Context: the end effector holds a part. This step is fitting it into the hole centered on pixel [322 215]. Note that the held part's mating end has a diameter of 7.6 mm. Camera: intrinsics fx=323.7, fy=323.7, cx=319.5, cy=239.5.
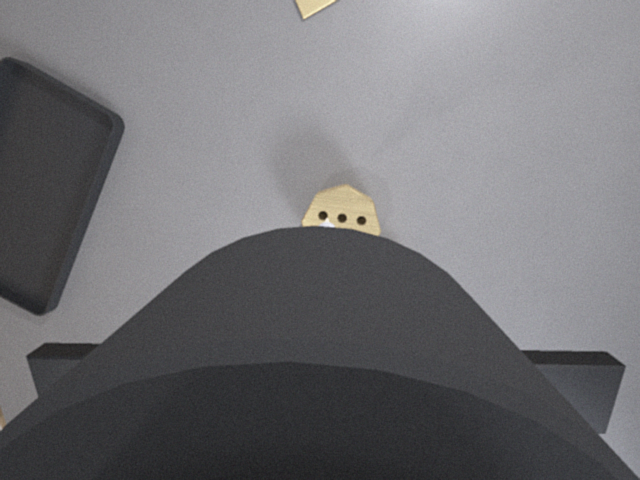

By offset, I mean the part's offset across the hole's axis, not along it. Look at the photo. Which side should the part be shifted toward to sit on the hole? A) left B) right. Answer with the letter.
A
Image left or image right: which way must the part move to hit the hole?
Image left
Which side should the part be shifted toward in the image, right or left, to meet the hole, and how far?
Left, 6.8 mm
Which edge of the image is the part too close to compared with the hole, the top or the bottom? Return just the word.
top
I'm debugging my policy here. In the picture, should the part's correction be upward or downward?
Downward
